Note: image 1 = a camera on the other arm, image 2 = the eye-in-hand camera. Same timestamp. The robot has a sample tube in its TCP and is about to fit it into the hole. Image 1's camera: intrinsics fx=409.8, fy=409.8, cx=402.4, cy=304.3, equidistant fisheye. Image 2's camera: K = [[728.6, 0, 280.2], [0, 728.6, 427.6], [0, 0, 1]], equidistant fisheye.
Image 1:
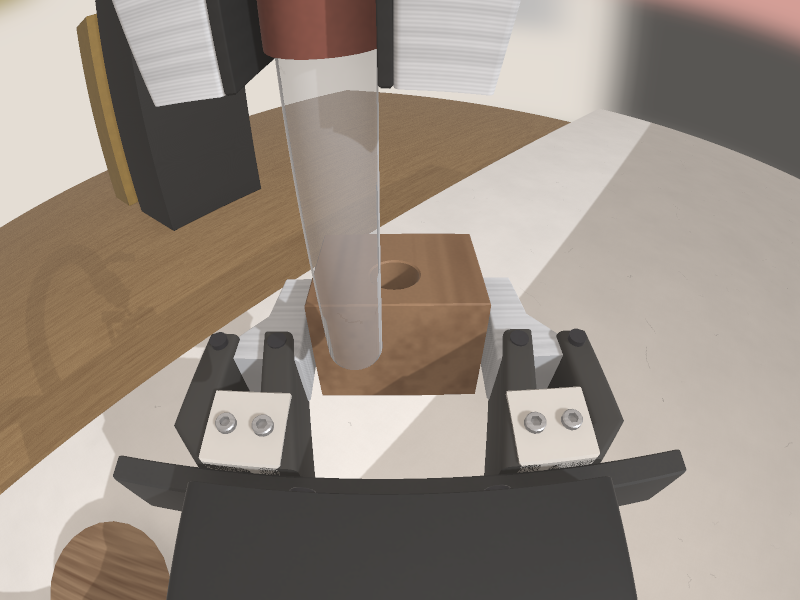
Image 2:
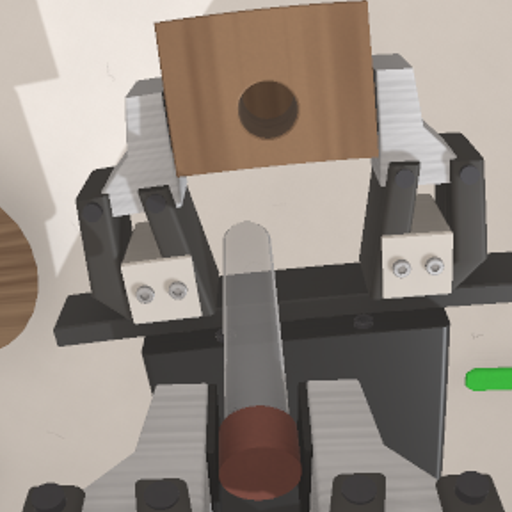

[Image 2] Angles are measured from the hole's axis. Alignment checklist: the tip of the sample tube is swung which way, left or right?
left

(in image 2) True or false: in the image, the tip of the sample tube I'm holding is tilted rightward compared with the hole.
False

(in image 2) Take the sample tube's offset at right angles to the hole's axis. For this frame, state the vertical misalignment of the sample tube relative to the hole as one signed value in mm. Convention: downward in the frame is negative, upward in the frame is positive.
-28.5 mm

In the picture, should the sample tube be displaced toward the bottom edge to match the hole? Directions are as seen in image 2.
No

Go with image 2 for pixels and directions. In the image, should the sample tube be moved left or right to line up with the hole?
Right

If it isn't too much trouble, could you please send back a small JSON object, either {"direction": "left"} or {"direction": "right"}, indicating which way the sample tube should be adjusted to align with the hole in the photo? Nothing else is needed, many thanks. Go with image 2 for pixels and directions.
{"direction": "right"}

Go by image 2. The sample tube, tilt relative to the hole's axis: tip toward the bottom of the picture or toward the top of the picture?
Up

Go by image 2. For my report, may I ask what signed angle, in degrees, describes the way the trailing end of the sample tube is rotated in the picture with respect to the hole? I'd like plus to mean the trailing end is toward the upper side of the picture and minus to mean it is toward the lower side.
-14°
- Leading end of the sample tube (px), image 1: [355, 349]
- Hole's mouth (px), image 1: [394, 274]
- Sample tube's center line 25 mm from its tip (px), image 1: [345, 261]
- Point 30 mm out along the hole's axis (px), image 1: [393, 159]
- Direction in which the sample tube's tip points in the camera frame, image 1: [-0.03, 0.61, 0.79]
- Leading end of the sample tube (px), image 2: [246, 239]
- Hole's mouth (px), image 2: [267, 109]
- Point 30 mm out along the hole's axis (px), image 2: [267, 133]
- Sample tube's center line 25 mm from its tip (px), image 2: [250, 308]
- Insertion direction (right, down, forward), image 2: [-0.02, -0.54, 0.84]
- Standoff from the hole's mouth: 1.3 mm
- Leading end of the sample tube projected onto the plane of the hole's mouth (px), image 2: [246, 238]
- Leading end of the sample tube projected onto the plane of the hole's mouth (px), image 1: [356, 353]

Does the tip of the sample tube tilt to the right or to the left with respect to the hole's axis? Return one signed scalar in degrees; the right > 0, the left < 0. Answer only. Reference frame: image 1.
0
